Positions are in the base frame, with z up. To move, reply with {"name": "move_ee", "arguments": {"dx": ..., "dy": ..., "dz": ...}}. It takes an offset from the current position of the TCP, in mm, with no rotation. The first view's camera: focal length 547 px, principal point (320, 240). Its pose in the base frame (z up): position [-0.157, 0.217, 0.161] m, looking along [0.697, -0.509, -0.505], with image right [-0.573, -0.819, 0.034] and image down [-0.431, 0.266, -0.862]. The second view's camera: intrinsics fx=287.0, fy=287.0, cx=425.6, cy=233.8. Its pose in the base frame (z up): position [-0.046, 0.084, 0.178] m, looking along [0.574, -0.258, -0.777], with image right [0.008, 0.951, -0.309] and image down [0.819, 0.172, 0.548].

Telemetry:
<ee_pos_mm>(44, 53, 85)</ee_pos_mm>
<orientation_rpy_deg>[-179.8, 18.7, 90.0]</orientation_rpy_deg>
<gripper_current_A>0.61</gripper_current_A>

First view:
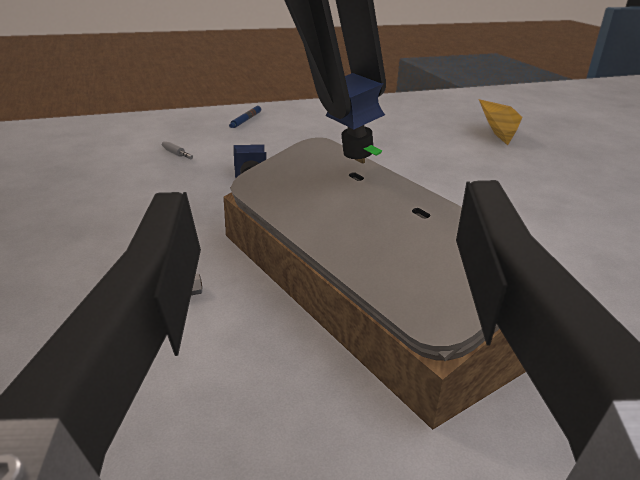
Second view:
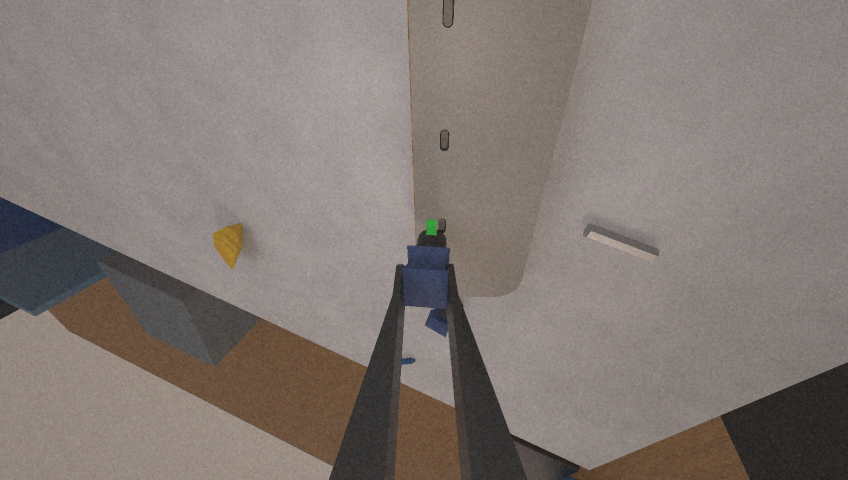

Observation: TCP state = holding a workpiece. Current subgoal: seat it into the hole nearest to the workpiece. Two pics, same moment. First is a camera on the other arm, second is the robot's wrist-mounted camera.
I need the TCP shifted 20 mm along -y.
{"name": "move_ee", "arguments": {"dx": 0, "dy": -20, "dz": 0}}

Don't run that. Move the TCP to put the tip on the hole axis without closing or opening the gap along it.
{"name": "move_ee", "arguments": {"dx": -2, "dy": 5, "dz": -1}}
